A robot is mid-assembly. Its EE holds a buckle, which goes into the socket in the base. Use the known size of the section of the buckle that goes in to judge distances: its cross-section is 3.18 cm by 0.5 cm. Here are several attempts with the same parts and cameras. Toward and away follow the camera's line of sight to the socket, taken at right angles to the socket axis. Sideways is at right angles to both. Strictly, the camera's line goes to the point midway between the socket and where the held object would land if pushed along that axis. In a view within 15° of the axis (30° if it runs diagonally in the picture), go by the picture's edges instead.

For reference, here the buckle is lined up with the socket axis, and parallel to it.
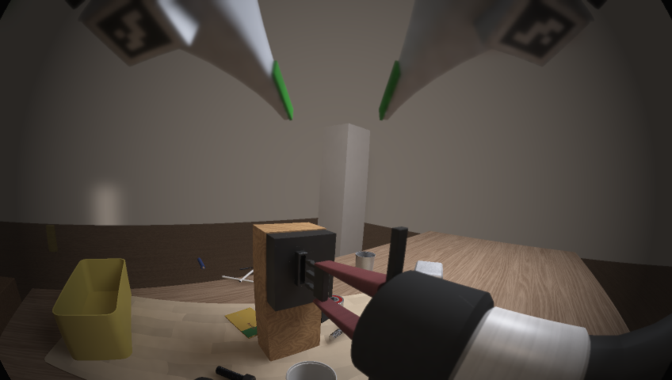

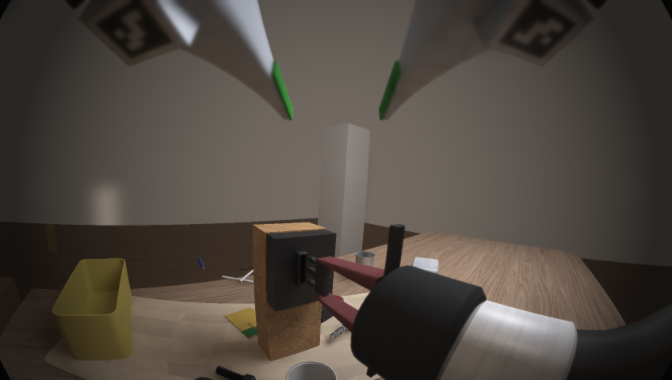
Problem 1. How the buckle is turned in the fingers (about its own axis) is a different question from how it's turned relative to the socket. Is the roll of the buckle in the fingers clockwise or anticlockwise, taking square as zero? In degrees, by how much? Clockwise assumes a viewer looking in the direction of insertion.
Clockwise, 2°

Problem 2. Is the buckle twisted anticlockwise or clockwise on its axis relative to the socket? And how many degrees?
Clockwise, 2°

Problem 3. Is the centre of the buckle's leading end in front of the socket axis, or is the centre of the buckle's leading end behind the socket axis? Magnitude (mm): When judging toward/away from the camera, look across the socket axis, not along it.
Behind, 5 mm
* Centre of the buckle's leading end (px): (308, 269)
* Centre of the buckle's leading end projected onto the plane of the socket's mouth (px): (308, 269)

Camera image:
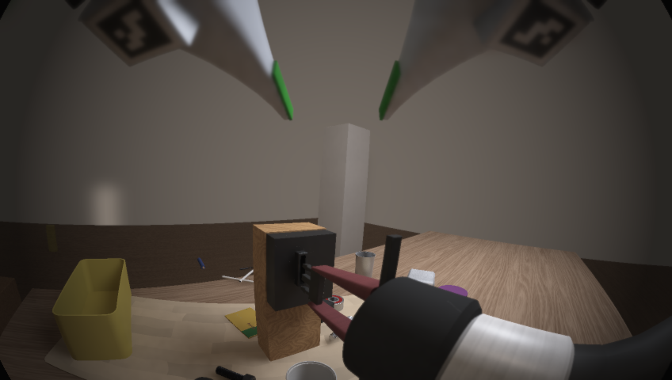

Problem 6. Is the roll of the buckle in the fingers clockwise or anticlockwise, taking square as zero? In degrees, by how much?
0°

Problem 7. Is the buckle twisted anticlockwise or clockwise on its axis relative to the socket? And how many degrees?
Clockwise, 3°

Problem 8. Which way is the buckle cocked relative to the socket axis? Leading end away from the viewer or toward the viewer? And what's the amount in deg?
0°
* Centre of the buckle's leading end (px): (303, 276)
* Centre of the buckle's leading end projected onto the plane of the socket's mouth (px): (302, 275)

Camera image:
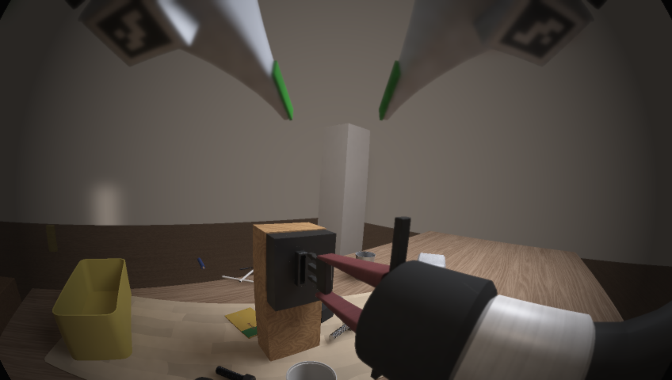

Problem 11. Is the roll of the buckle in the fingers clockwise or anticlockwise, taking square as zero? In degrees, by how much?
Anticlockwise, 5°

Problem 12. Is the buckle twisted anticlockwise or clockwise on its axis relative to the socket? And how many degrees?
Anticlockwise, 5°
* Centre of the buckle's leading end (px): (309, 265)
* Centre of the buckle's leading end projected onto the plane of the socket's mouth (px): (305, 263)

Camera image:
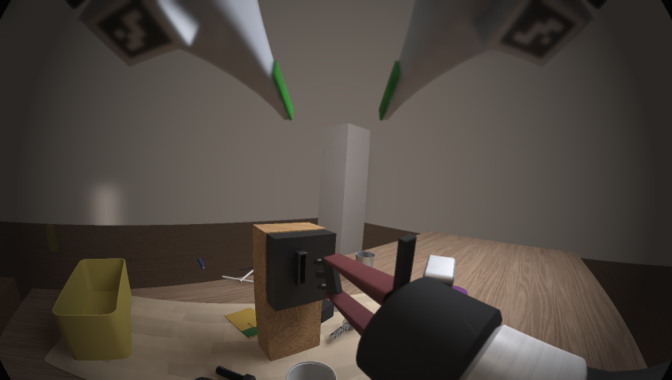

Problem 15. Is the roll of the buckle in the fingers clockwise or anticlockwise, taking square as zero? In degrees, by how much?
Clockwise, 10°

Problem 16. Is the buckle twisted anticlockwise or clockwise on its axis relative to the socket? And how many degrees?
Anticlockwise, 1°

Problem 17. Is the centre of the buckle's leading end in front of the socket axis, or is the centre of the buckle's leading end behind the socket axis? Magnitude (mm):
Behind, 7 mm
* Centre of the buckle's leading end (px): (317, 274)
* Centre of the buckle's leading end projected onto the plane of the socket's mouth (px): (309, 269)

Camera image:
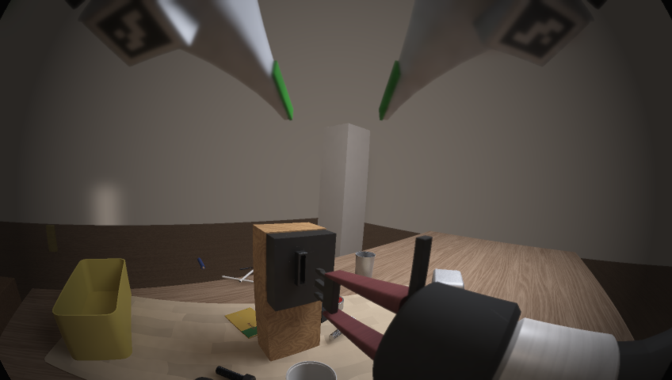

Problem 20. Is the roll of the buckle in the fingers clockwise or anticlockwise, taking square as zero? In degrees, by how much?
0°

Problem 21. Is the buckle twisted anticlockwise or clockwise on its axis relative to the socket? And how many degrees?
0°

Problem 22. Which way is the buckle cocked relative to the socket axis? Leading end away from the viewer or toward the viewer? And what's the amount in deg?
Away, 2°
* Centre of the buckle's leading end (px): (316, 282)
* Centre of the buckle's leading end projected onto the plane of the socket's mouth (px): (301, 271)

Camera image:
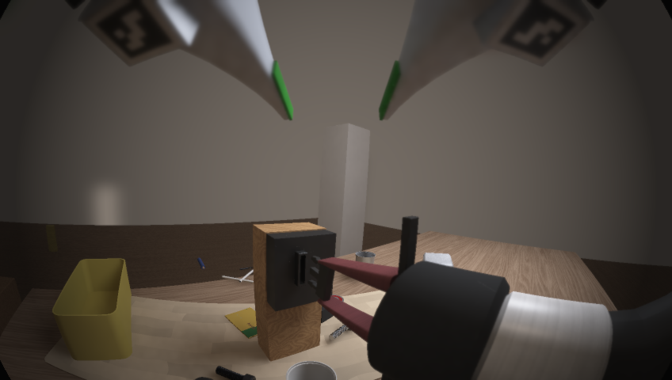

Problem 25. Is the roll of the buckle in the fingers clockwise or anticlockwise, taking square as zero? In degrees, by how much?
Clockwise, 6°

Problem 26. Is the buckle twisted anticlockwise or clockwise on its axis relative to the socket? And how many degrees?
Clockwise, 4°

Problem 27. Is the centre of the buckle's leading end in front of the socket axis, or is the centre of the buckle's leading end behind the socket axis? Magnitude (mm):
In front, 5 mm

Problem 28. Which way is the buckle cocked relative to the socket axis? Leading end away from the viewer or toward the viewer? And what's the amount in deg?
Away, 2°
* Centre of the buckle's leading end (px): (311, 269)
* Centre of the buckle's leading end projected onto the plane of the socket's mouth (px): (302, 264)
